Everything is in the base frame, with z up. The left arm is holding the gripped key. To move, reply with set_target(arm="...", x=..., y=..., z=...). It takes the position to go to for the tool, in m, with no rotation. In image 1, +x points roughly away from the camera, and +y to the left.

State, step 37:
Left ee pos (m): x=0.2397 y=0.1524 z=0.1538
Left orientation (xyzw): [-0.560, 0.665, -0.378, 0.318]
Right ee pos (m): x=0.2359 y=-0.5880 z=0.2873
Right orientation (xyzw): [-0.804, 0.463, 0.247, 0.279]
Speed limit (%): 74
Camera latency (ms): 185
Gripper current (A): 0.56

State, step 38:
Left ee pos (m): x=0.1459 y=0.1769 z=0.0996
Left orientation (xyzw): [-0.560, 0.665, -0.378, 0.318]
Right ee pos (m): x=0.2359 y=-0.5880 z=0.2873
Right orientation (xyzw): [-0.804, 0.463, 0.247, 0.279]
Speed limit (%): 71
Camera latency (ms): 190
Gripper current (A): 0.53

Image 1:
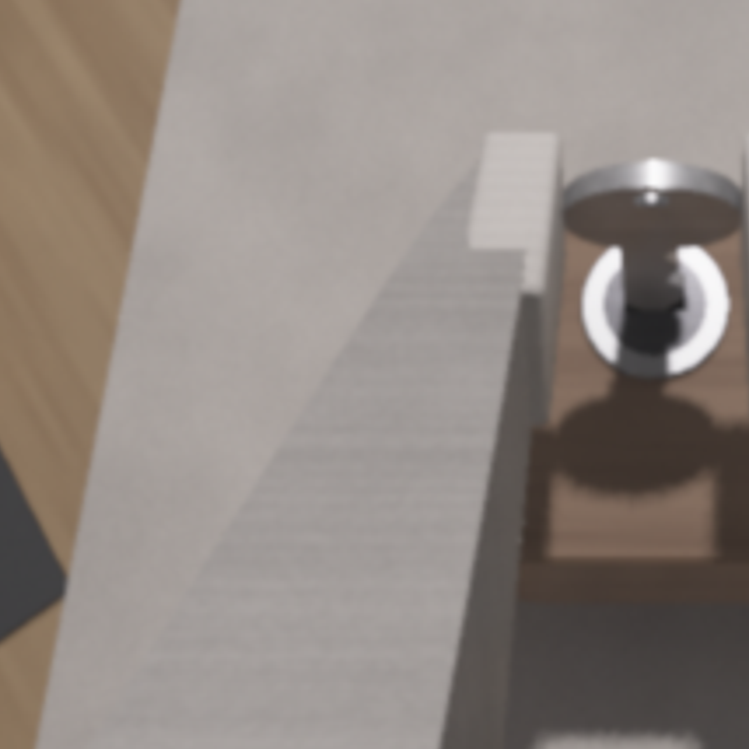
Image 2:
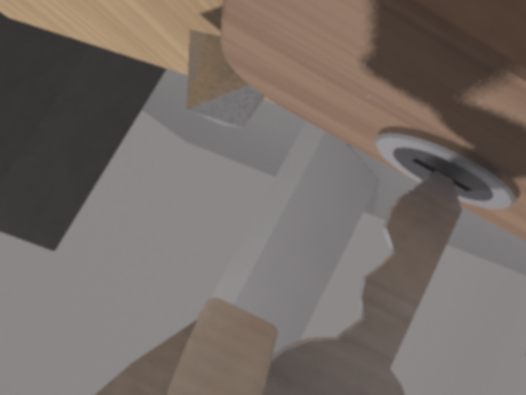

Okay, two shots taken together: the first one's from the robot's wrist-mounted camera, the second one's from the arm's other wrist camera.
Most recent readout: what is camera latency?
190 ms

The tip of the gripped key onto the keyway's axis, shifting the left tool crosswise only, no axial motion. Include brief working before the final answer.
Now at x=0.1459 y=0.1769 z=0.0996
Move by x=0.0001 y=0.0000 z=0.0000
x: 0.1459 + 0.0001 = 0.1460
y: 0.1769 + 0.0000 = 0.1769
z: 0.0996 + 0.0000 = 0.0996
So: set_target(arm="left", x=0.1460, y=0.1769, z=0.0996)

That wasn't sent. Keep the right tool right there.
set_target(arm="right", x=0.2359, y=-0.5880, z=0.2873)
